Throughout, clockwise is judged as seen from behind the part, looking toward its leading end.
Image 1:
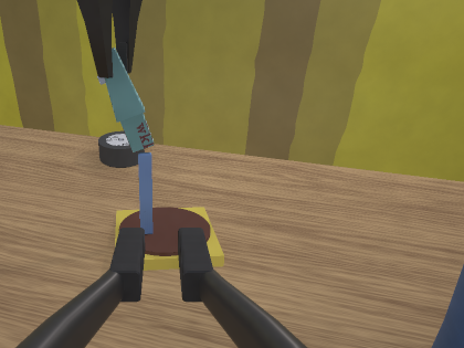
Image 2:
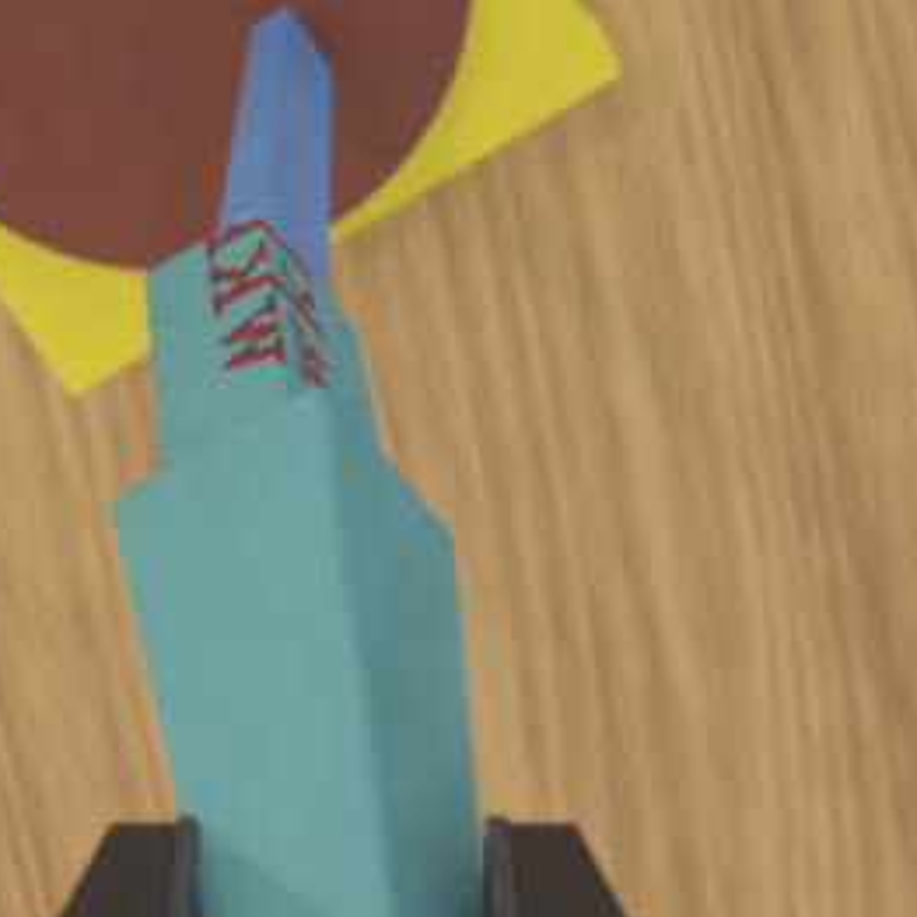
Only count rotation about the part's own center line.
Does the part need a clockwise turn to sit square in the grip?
Yes

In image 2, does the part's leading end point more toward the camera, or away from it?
Away

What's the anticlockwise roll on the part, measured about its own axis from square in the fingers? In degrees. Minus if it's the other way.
30
